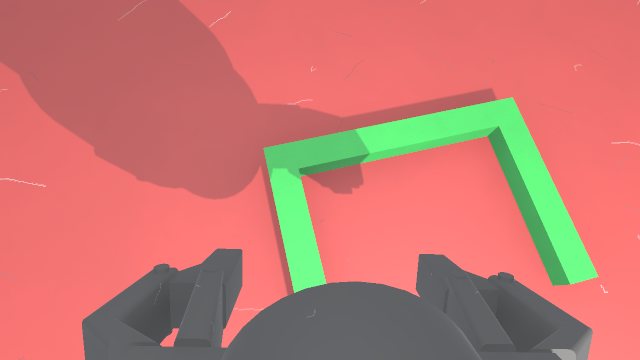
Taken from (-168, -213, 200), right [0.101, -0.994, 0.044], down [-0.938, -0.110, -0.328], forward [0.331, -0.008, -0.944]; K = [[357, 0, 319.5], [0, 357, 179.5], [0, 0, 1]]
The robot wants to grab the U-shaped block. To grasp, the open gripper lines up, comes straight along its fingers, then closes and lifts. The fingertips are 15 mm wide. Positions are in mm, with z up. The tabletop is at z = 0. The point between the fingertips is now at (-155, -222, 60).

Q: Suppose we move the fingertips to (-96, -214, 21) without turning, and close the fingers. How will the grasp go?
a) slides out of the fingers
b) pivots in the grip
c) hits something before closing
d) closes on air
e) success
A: d

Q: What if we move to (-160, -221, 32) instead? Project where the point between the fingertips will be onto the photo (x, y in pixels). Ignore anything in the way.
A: (322, 287)

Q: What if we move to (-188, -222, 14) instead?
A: (317, 351)

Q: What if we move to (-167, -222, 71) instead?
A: (329, 302)
